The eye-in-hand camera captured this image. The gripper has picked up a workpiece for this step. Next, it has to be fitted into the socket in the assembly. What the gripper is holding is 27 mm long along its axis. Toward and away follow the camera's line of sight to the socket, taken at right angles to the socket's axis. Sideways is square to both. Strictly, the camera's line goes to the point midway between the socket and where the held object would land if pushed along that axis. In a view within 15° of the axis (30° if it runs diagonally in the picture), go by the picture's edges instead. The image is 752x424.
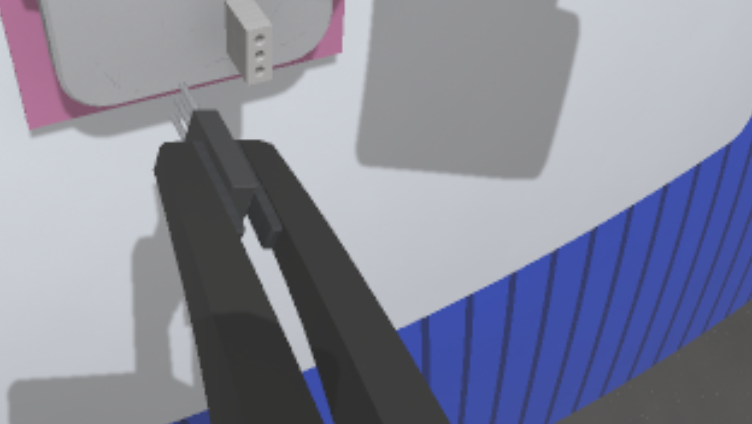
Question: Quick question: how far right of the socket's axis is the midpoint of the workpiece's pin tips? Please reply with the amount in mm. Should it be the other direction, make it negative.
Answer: -17

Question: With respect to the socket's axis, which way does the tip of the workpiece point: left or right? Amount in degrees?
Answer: left, 1 degree

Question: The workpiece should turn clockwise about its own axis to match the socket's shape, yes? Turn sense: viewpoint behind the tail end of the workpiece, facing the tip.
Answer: no

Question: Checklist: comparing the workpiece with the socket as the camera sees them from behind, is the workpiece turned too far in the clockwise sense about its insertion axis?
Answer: Yes

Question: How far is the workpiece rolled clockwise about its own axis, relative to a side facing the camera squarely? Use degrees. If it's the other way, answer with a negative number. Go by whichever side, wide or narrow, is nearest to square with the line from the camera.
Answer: 36

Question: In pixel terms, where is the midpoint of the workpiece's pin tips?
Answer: (177, 100)

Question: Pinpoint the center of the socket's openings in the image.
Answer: (259, 55)

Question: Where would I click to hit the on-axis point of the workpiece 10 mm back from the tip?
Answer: (197, 138)

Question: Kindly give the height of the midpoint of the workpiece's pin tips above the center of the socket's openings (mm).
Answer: 5 mm

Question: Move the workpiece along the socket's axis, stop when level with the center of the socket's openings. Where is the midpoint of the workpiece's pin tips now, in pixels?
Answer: (169, 84)

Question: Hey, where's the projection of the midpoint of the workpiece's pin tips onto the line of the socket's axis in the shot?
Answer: (270, 71)
